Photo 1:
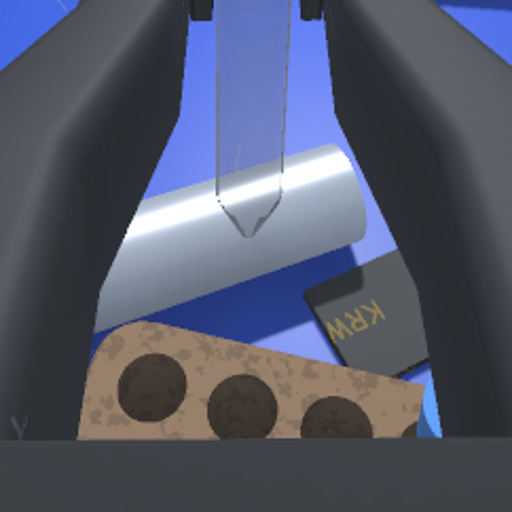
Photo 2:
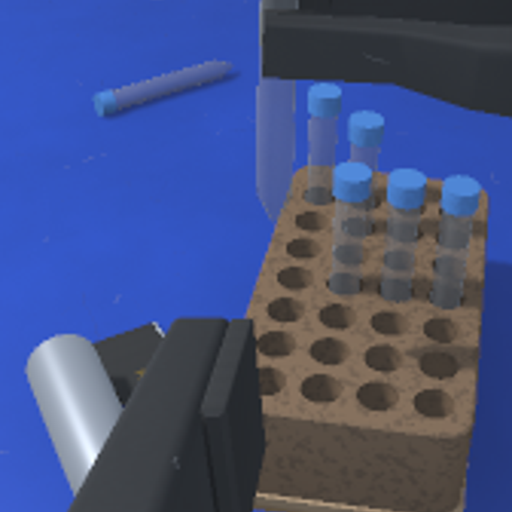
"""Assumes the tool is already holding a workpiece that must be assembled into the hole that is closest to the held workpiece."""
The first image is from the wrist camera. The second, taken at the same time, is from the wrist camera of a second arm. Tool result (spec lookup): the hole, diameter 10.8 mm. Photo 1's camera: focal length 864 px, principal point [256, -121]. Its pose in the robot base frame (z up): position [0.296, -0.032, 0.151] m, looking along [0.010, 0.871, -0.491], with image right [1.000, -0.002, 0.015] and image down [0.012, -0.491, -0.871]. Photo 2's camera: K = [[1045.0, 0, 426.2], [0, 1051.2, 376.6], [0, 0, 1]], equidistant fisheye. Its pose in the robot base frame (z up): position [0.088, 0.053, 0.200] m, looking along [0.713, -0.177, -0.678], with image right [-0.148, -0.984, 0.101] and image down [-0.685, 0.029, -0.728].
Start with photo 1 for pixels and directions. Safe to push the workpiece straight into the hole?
Yes. It's lined up and straight, so push it straight in.
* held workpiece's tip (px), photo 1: [248, 231]
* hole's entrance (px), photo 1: [242, 409]
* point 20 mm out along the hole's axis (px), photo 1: [243, 328]
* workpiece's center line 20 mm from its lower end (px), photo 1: [250, 119]
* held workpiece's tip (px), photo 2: [274, 220]
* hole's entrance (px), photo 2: [276, 344]
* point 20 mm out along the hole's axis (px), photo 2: [276, 284]
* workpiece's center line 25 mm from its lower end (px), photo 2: [276, 129]
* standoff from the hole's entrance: 39.5 mm
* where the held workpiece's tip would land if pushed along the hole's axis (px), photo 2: [273, 343]
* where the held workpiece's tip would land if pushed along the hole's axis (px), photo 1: [245, 404]
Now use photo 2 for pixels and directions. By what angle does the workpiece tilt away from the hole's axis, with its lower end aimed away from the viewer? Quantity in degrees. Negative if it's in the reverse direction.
0
